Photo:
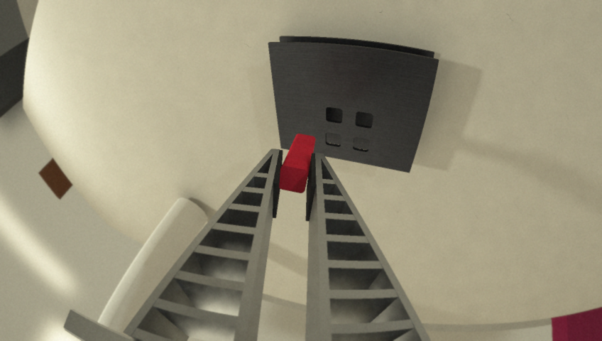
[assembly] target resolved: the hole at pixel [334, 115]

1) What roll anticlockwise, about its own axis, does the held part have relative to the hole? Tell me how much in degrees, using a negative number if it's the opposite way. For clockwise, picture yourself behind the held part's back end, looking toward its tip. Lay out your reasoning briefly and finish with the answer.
Across its tip, its midline runs from (294,142) to (314,146)
Matched to the hole, that would run from (294,143) to (314,144)
So it's rolled about 8° clockwise
Final answer: -8

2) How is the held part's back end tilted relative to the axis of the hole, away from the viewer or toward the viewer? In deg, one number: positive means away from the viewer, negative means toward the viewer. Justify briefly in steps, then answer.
Tip at (304,144)
30 mm back along its center line: (295,172)
If it were straight, that would be at (280,189)
The difference has a component of 17.6 px toward the viewer
At about 1.66 px/mm, that's 17.6 / 1.66 = 10.6 mm
Its back end leans asin(10.6 / 30) = 21° that way, so its tip points away from the viewer
Final answer: -21

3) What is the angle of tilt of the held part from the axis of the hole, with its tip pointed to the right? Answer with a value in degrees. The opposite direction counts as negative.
-5
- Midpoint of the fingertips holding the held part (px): (295,169)
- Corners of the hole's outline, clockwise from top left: (325,106), (342,109), (342,123), (325,121)
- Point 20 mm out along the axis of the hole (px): (325,134)
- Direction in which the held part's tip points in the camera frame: [0.13, -0.44, 0.89]
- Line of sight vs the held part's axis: 21°
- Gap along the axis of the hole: 32.8 mm
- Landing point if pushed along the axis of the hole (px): (322,111)
